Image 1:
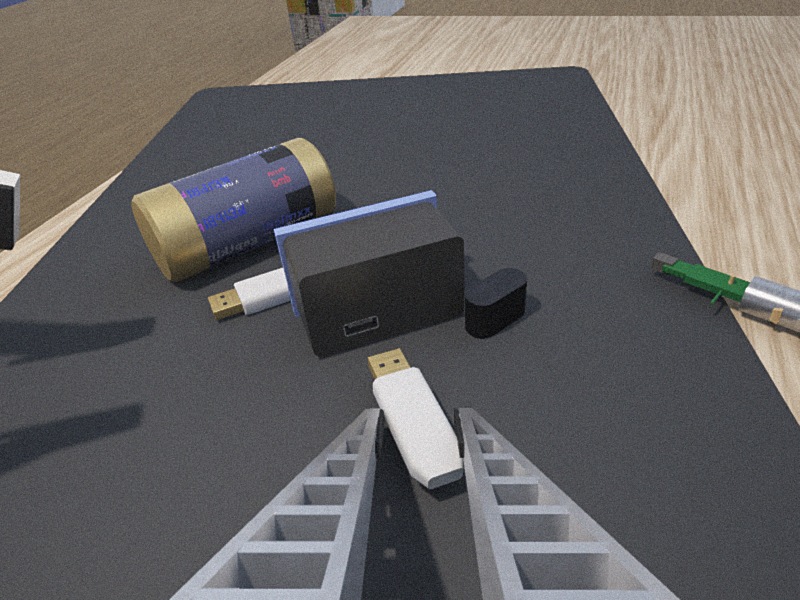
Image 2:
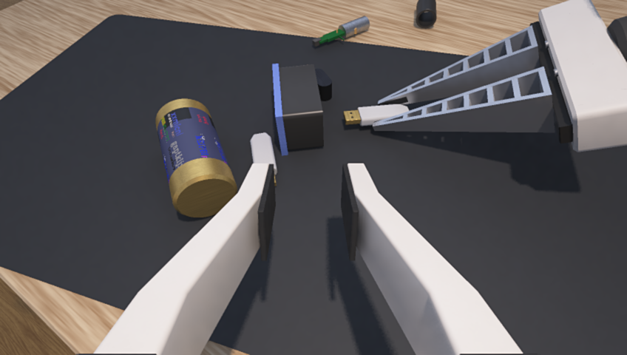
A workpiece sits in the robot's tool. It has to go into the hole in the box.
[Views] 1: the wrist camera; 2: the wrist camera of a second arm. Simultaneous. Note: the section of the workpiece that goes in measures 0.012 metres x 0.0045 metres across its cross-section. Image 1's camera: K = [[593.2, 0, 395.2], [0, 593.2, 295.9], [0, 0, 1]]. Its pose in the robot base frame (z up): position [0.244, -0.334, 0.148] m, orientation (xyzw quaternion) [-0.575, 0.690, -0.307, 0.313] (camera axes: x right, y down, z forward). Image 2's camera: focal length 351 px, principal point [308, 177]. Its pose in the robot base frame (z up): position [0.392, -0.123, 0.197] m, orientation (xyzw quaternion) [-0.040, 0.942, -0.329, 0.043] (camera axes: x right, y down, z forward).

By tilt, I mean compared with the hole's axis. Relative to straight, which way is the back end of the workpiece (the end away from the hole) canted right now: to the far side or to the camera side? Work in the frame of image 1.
Far side
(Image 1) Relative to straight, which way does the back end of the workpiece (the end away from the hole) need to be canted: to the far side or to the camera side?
Camera side
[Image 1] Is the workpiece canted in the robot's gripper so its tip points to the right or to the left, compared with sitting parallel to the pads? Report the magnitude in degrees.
22° left
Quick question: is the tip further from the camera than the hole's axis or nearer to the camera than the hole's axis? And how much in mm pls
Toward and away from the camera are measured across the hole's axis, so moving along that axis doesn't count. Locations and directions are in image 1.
0.1 mm nearer
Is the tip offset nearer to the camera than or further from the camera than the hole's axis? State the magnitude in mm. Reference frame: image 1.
0.1 mm nearer
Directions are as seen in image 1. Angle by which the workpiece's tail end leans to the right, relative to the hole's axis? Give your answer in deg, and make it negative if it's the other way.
0
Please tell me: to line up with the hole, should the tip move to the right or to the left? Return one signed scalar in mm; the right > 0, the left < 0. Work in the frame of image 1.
-2.4
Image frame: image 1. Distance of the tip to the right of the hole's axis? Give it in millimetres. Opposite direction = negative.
2.4
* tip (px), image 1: [384, 356]
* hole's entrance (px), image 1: [361, 326]
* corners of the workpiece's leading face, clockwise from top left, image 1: [367, 356], [399, 347], [400, 356], [368, 366]
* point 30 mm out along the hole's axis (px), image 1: [387, 379]
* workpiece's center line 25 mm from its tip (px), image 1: [410, 408]
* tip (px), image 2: [344, 118]
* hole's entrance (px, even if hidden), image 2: [320, 123]
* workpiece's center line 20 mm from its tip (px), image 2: [368, 115]
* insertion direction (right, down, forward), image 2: [-0.99, 0.11, -0.02]
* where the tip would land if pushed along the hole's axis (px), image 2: [320, 120]
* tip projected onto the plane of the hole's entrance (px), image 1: [367, 323]
